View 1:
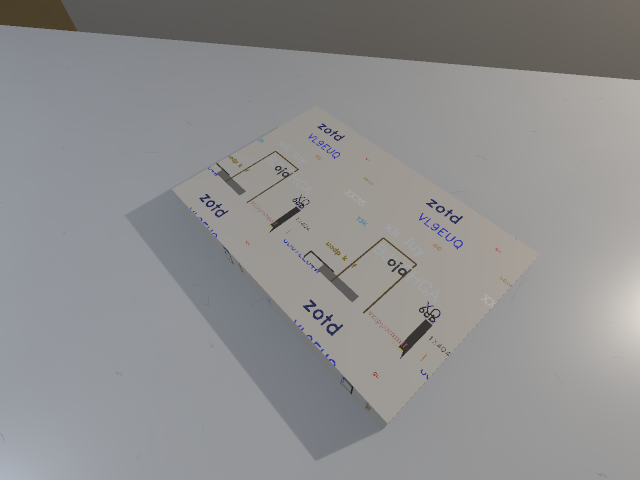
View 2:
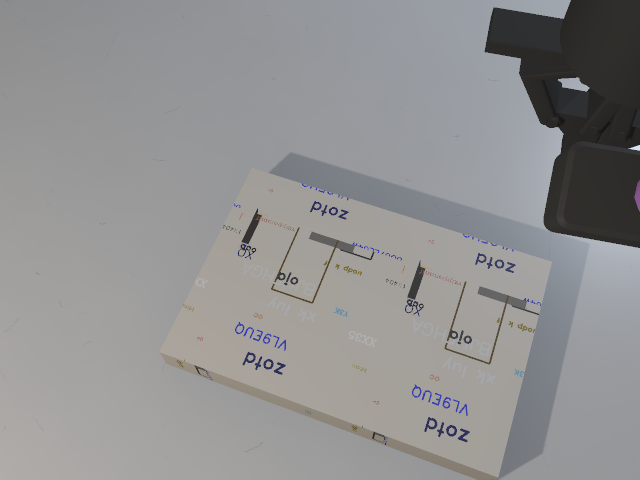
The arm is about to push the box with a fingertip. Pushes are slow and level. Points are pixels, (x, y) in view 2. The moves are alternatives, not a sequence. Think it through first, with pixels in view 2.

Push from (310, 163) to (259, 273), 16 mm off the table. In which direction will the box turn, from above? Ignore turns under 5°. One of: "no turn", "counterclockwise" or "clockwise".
Center of mass: (360, 312)
Looking along the push, its line passes 64 mm right of the center of mass.
Pushing on the right turns it counterclockwise.
Answer: counterclockwise

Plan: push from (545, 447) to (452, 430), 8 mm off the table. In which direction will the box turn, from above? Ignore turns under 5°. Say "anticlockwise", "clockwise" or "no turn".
Center of mass: (360, 312)
Looking along the push, its line passes 59 mm left of the center of mass.
Pushing on the left turns it clockwise.
Answer: clockwise

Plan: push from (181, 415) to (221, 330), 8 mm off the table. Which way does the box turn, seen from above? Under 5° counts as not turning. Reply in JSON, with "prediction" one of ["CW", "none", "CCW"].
Center of mass: (360, 312)
Looking along the push, its line passes 73 mm left of the center of mass.
Pushing on the left turns it clockwise.
Answer: {"prediction": "CW"}

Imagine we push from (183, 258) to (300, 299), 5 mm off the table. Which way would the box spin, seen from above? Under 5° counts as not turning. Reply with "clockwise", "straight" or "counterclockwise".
Center of mass: (360, 312)
Looking along the push, its line passes 2 mm right of the center of mass.
That leaves almost no lever to turn it.
Answer: straight

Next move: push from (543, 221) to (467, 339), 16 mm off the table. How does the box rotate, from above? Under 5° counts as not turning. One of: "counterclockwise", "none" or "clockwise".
Center of mass: (360, 312)
Looking along the push, its line passes 60 mm left of the center of mass.
Pushing on the left turns it clockwise.
Answer: clockwise

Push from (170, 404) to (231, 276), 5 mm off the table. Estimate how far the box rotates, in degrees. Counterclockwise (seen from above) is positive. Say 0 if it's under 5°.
Center of mass: (360, 312)
Looking along the push, its line passes 82 mm left of the center of mass.
Pushing on the left turns it clockwise.
Answer: -27

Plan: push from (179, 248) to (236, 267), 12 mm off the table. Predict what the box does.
Center of mass: (360, 312)
Looking along the push, its line passes 1 mm left of the center of mass.
That leaves almost no lever to turn it.
Answer: It slides along with almost no turn.

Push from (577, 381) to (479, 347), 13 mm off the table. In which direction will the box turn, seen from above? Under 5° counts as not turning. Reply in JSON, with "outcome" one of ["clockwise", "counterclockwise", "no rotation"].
Center of mass: (360, 312)
Looking along the push, its line passes 2 mm right of the center of mass.
That leaves almost no lever to turn it.
Answer: {"outcome": "no rotation"}
